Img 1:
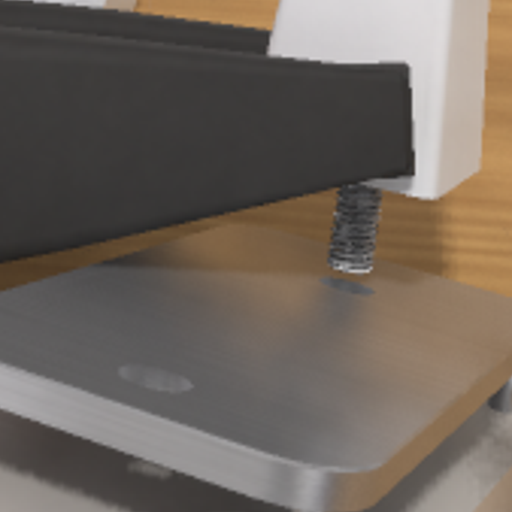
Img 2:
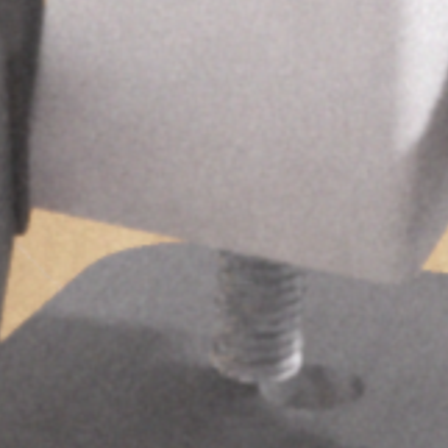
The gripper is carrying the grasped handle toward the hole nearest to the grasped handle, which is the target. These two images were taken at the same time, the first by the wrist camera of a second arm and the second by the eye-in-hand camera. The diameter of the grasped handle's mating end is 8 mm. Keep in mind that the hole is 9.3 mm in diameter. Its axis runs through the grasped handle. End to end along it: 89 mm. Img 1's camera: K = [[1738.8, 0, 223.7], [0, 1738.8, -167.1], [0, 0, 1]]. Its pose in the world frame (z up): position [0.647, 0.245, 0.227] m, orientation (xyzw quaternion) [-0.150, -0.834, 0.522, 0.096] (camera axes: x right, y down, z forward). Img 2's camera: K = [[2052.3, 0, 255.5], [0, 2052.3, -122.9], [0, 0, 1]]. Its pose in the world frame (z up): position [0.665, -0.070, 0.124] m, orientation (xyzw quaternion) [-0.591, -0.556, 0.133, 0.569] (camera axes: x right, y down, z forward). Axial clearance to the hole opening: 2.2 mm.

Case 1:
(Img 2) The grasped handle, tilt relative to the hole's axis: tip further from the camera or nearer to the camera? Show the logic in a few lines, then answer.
If it were straight, the grasped handle would be seen about 66° from end-on
It's seen about 62° from end-on
Its rear end leans 66 - 62 = 4° nearer to the camera, so its tip points further from the camera
So: further
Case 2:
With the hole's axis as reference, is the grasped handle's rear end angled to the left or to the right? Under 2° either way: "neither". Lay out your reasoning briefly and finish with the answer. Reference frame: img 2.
Tip at [255, 362]
20 mm back along its center line: [271, 148]
If it were straight, that would be at [256, 142]
The difference has a component of 15.6 px to the right
At about 11.73 px/mm, that's 15.6 / 11.73 = 1.3 mm
Its rear end leans asin(1.3 / 20) = 4° that way, so its tip points to the left
So: right
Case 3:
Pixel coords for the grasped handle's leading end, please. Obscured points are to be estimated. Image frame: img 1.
[349, 266]
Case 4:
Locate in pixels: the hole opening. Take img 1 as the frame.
[347, 286]
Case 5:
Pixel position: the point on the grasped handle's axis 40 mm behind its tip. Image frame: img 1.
[382, 34]
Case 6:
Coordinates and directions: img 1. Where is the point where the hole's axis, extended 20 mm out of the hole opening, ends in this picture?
[371, 168]
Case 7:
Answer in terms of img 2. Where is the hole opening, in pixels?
[312, 386]
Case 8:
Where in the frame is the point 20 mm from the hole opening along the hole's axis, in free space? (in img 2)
[315, 168]
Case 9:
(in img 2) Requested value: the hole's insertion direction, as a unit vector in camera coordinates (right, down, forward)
[-0.01, 0.98, 0.18]
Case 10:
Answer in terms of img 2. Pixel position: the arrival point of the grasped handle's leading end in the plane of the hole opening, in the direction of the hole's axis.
[255, 386]
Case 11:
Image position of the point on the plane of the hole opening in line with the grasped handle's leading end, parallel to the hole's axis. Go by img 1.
[346, 279]
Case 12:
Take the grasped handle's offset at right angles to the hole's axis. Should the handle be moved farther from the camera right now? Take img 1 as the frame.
No
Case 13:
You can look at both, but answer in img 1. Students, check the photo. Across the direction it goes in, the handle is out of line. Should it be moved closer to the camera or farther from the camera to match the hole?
Closer
